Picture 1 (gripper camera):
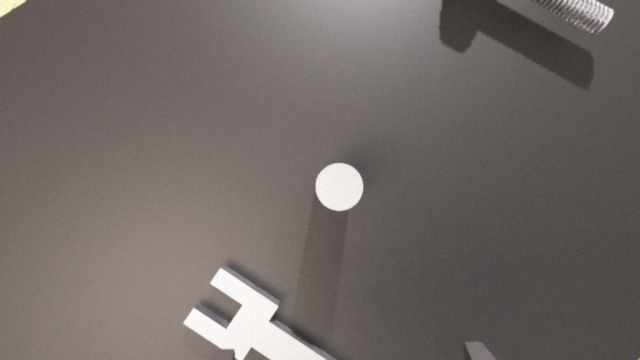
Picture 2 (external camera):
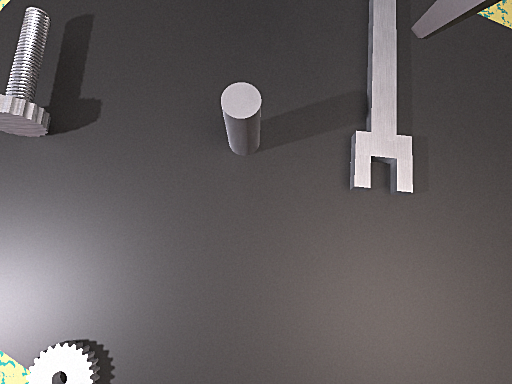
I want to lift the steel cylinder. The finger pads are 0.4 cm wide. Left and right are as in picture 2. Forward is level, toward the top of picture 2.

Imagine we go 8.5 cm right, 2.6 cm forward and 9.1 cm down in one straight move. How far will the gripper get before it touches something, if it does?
All the way
